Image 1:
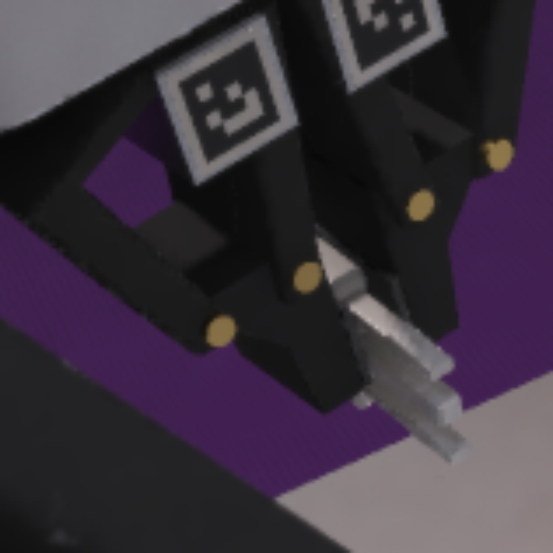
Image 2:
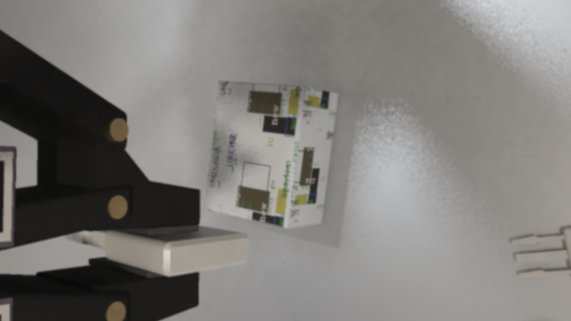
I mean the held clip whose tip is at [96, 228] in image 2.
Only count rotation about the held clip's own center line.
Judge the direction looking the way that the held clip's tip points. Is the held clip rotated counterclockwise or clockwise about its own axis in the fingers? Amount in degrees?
counterclockwise, 2°
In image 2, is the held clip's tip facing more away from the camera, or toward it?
away
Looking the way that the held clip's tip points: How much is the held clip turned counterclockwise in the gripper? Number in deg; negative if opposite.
+2
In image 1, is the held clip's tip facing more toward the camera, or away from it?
toward
